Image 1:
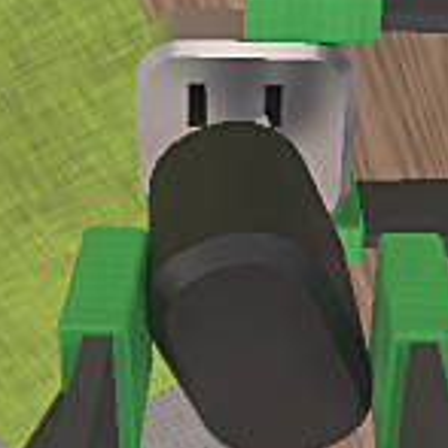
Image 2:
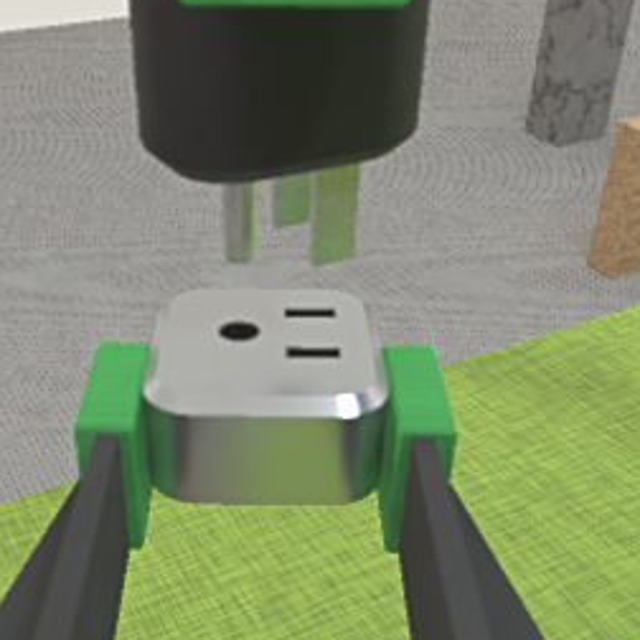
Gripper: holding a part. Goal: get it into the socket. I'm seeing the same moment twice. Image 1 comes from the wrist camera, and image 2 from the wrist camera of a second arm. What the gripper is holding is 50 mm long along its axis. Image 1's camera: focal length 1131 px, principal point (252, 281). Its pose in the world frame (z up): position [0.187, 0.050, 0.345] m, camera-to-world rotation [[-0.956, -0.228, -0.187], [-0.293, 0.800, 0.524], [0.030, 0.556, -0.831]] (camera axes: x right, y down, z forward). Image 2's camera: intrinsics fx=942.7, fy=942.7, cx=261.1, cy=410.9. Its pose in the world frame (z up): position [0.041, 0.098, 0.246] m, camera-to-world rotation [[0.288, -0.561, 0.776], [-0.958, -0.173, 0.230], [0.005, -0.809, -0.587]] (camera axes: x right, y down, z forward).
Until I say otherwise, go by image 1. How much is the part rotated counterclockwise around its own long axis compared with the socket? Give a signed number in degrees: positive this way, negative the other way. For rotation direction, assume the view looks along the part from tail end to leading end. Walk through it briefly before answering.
Across its leading end, its midline runs from (203, 190) to (285, 157)
Matched to the socket, that would run from (199, 174) to (288, 173)
So it's rolled about 24° counterclockwise
So: 24
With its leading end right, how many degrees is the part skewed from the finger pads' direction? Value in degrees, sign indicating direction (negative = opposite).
-5
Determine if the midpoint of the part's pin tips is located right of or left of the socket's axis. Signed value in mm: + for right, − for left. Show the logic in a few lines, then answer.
Leading end at (243, 173), socket at (234, 133)
Gap along the axis ≈ 14.2 mm
Pushed straight in, it lands at (246, 134)
Its miss has a component of 11.2 px right
Scale that way ≈ 5.9 px/mm
Offset = 11.2 / 5.9 = 1.9 mm
So: 1.9
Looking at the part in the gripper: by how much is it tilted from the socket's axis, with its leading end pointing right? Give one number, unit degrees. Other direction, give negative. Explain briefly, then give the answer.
Leading end at (243, 173)
30 mm back along its center line: (255, 278)
If it were straight, that would be at (238, 276)
The difference has a component of 17.5 px right
At about 7.29 px/mm, that's 17.5 / 7.29 = 2.4 mm
Its tail end leans asin(2.4 / 30) = 5° that way, so its leading end points left
So: -5
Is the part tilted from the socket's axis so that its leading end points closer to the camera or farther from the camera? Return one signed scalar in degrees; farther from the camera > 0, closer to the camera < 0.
0
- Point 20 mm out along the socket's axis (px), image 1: (230, 190)
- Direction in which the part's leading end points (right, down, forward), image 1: [-0.06, -0.56, 0.83]
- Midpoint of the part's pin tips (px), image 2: (279, 249)
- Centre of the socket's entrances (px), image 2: (277, 331)
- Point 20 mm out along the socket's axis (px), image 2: (280, 205)
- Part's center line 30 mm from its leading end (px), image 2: (281, 30)
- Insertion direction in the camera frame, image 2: [-0.01, 0.84, 0.55]
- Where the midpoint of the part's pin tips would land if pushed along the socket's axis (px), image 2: (277, 337)
